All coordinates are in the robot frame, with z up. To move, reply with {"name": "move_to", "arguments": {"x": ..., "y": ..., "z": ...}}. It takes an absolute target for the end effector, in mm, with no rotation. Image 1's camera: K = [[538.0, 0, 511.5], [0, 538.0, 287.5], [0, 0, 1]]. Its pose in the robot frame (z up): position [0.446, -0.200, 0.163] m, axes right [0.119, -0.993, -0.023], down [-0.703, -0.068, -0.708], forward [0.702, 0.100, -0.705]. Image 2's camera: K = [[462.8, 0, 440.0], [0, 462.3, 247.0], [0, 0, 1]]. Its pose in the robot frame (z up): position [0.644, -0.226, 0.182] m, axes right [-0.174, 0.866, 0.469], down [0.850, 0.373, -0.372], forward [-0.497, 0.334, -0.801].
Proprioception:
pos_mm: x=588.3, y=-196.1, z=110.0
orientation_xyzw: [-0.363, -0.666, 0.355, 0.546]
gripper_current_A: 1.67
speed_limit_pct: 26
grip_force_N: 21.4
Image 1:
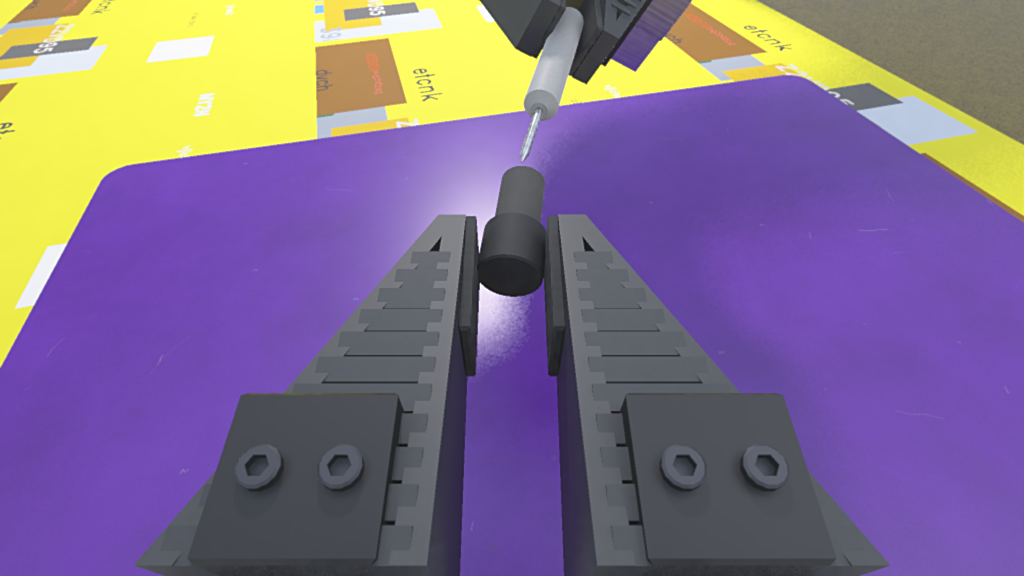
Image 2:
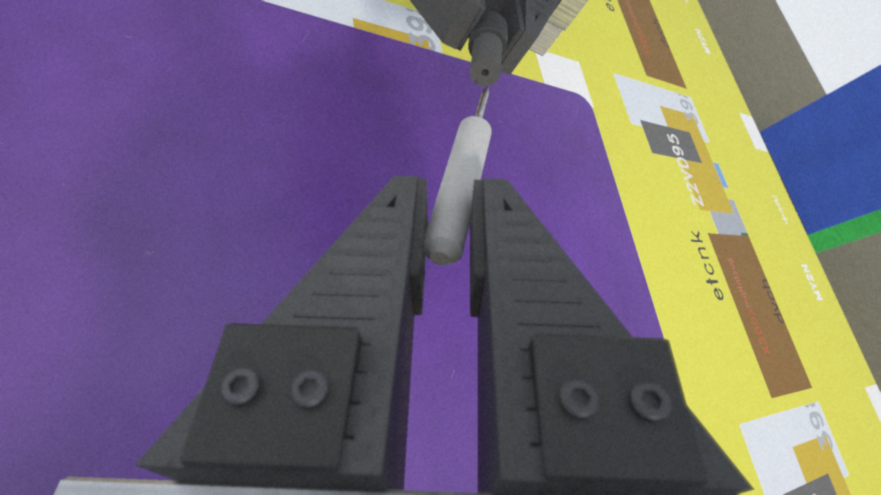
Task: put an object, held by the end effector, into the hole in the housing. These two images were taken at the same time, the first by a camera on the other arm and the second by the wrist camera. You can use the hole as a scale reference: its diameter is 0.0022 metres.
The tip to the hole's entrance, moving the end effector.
{"name": "move_to", "arguments": {"x": 582.3, "y": -197.0, "z": 109.1}}

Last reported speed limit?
26%
